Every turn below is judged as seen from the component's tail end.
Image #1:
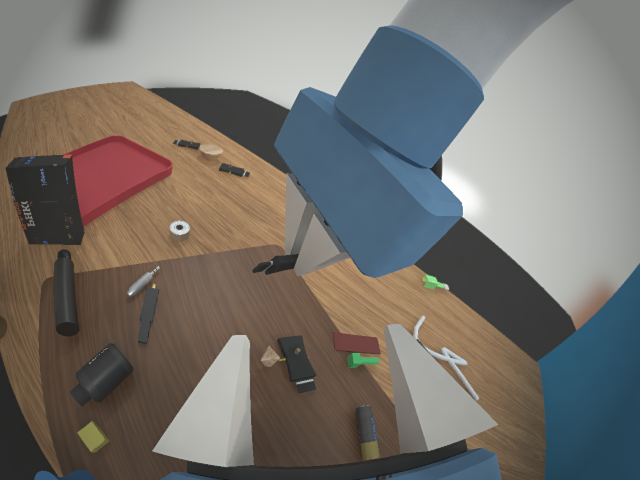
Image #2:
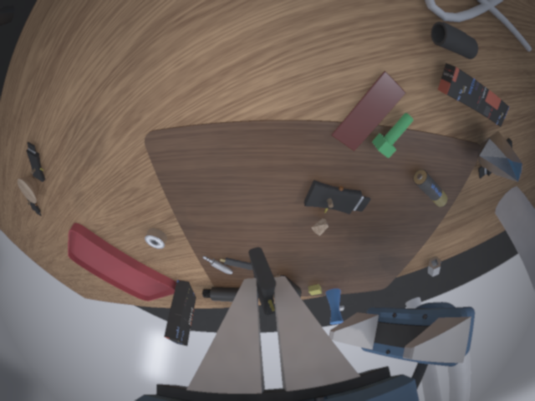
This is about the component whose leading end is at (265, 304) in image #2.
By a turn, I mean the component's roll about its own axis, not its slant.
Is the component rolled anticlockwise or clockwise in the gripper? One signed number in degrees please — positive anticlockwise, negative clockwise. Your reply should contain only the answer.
+15
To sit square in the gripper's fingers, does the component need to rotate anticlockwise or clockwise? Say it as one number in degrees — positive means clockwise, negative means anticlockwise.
+15
